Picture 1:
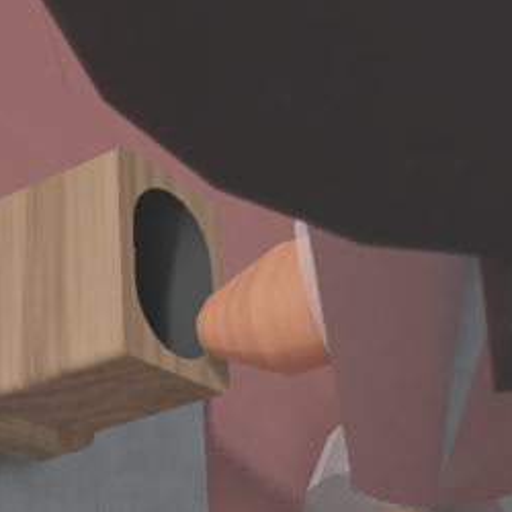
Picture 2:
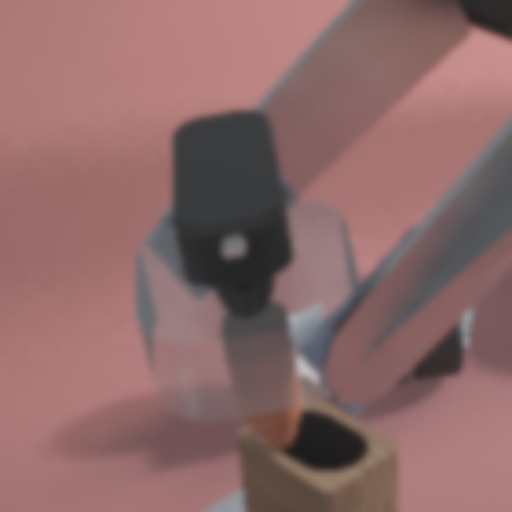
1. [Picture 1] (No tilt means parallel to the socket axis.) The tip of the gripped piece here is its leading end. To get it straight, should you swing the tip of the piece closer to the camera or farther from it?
farther
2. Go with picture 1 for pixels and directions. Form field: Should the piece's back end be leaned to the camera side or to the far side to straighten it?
The back end should be leaned 5° to the camera side.
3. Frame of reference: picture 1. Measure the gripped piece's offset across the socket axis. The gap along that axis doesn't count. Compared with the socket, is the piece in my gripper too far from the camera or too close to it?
It's too far from the camera.
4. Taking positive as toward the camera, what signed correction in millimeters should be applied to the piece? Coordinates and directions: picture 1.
+2.1 mm
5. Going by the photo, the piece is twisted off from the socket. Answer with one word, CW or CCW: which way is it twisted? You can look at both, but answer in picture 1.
CW
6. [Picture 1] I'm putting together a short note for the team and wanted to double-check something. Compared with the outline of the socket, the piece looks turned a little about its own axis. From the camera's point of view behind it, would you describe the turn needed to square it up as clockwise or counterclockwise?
Counterclockwise
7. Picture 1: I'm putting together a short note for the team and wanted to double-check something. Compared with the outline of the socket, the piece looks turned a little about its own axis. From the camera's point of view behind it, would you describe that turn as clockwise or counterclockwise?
Clockwise
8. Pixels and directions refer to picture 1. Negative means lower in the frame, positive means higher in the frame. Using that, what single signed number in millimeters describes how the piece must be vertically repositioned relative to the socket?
+9.0 mm
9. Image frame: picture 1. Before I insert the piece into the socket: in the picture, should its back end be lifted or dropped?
Lifted
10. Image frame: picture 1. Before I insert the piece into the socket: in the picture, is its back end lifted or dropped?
Dropped
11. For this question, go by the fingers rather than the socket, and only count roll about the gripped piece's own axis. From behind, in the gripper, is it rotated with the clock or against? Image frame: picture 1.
with
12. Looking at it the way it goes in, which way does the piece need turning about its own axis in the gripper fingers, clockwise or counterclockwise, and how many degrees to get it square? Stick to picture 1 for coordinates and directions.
31° counterclockwise
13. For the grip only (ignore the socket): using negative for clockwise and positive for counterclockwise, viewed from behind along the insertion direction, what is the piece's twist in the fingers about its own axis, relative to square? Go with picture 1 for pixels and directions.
-31°
